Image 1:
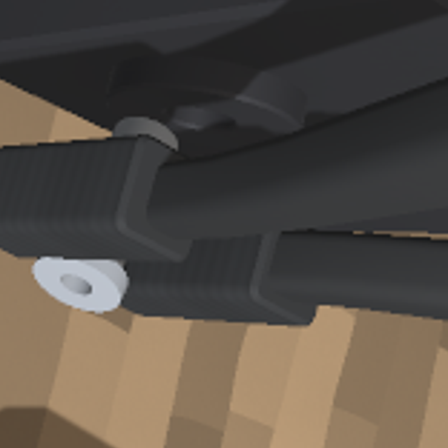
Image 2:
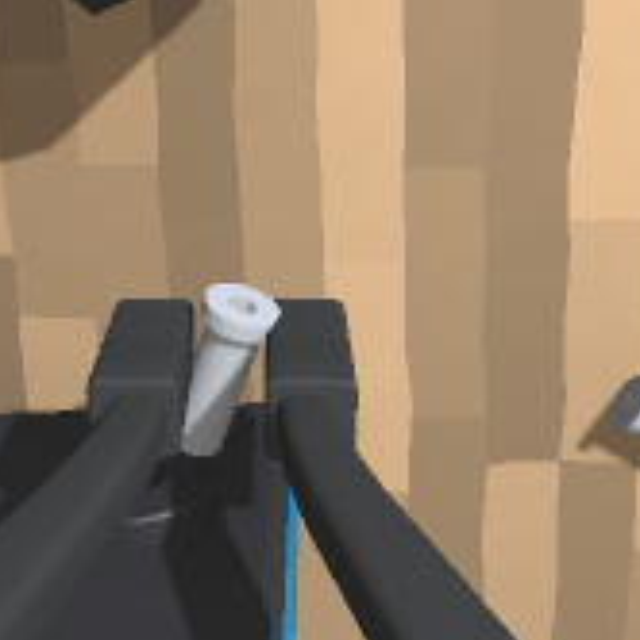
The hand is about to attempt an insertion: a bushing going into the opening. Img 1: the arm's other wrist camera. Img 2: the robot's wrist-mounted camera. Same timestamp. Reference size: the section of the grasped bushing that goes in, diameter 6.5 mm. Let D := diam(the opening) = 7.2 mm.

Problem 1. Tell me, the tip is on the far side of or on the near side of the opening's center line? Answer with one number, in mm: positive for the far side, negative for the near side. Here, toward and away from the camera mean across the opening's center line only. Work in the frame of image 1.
-5
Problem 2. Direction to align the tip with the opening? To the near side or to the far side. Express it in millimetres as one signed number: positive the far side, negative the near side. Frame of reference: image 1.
5
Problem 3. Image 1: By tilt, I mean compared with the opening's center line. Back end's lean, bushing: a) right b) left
b
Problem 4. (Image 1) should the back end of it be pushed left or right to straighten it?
right
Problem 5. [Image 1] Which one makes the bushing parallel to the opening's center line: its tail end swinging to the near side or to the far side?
Far side
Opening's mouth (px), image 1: (199, 119)
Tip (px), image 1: (146, 138)
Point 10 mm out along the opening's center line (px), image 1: (179, 209)
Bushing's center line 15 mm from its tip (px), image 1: (91, 251)
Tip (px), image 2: (195, 437)
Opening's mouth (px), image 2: (139, 472)
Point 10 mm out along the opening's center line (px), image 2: (130, 397)
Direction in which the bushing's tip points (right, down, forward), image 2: [-0.30, 0.87, 0.40]
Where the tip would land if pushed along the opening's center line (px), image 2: (198, 471)
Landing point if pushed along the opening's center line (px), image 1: (156, 96)
